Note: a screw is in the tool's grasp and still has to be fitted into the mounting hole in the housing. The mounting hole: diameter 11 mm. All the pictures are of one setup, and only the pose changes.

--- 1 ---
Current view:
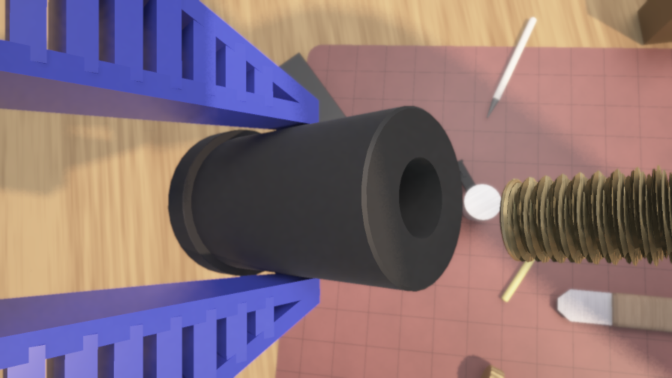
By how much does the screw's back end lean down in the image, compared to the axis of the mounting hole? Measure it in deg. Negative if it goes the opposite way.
-2
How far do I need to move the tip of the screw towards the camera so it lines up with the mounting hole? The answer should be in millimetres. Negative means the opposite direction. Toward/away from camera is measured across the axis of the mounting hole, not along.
1.3
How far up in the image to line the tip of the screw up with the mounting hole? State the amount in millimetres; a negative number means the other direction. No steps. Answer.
2.9
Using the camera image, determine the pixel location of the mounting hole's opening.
(421, 197)
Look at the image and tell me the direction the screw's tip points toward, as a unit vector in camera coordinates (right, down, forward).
[-0.75, 0.07, 0.65]

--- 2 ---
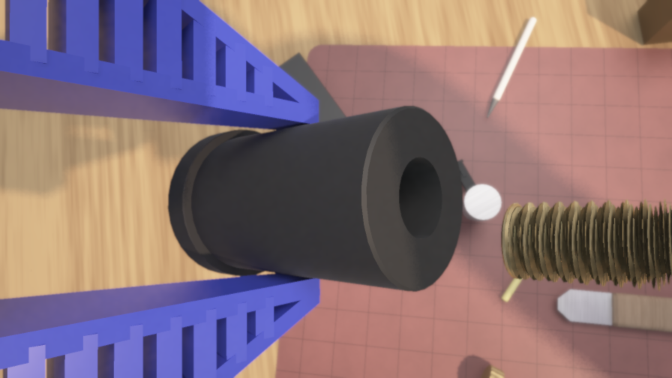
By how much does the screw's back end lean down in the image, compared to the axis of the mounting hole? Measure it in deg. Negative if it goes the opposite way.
-1
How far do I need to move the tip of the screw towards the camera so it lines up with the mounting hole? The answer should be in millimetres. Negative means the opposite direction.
6.3
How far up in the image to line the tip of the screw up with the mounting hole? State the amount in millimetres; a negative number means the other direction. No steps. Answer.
5.5
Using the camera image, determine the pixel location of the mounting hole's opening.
(421, 197)
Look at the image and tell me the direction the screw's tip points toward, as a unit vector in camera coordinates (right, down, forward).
[-0.77, 0.04, 0.63]

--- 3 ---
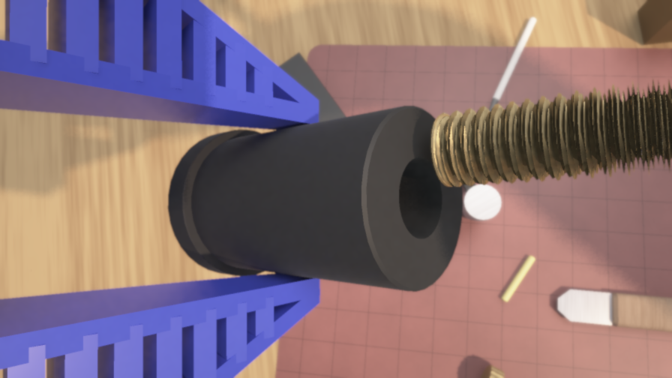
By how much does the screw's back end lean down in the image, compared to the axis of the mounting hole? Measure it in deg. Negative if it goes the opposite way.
-1
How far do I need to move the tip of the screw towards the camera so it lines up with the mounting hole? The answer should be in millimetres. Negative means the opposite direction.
1.9
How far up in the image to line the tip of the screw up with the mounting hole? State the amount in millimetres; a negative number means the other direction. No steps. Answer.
-6.1
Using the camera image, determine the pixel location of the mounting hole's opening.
(421, 197)
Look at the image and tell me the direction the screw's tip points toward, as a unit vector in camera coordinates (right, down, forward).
[-0.81, 0.06, 0.58]

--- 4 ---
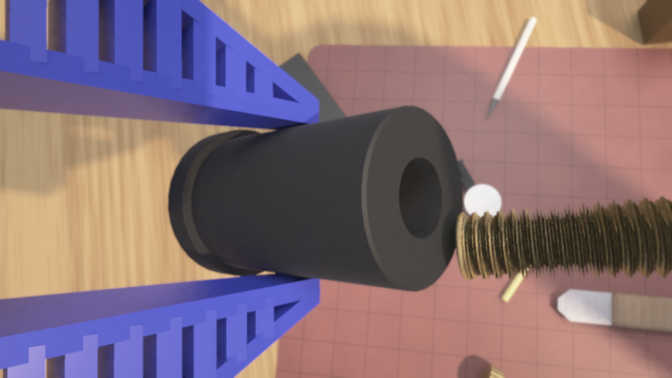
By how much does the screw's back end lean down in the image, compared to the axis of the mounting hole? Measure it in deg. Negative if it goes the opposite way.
-5
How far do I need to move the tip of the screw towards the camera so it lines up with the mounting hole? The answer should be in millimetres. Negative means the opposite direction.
8.9
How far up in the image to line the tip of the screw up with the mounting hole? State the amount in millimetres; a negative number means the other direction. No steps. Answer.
6.6
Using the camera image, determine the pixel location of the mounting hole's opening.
(421, 197)
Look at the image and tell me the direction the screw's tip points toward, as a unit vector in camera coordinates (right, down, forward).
[-0.90, 0.10, 0.43]

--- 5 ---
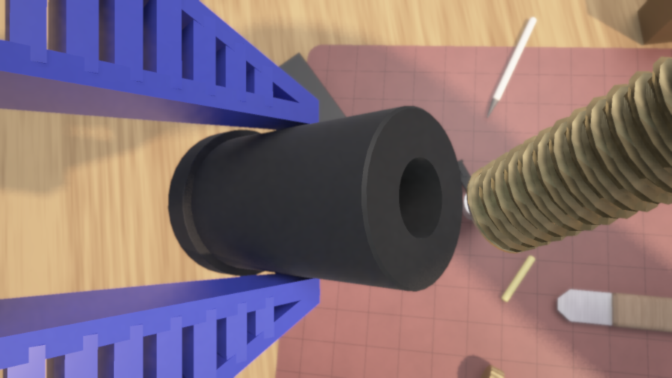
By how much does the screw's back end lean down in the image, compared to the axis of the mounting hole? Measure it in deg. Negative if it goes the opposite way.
-20
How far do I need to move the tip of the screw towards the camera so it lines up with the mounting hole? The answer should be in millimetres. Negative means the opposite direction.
-4.9
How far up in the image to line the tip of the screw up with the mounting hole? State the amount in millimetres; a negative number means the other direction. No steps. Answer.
1.6
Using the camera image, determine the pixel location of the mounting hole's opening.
(421, 197)
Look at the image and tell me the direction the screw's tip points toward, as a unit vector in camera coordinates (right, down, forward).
[-0.42, 0.37, 0.83]

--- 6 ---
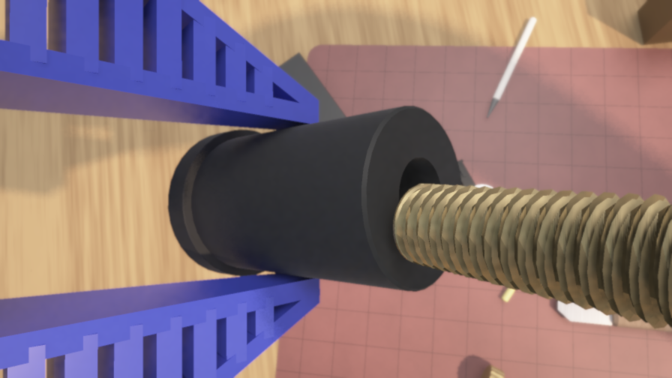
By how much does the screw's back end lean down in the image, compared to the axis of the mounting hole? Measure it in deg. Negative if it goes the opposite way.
5
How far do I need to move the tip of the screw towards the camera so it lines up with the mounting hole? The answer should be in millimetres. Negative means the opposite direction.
-4.6
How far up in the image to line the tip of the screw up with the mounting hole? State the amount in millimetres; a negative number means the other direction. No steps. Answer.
3.3
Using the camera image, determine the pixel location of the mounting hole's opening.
(421, 197)
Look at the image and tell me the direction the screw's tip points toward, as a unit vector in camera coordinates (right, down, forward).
[-0.57, -0.05, 0.82]

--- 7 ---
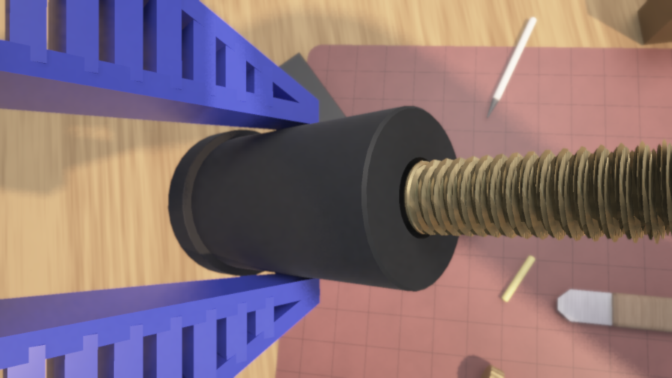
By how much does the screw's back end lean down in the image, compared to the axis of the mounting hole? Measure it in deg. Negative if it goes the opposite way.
0
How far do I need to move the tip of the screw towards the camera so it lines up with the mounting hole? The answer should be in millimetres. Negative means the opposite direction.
0.0
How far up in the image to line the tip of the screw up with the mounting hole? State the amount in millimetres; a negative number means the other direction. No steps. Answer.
0.0
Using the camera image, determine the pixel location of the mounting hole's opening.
(421, 197)
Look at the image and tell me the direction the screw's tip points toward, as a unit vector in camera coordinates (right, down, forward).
[-0.75, 0.03, 0.66]
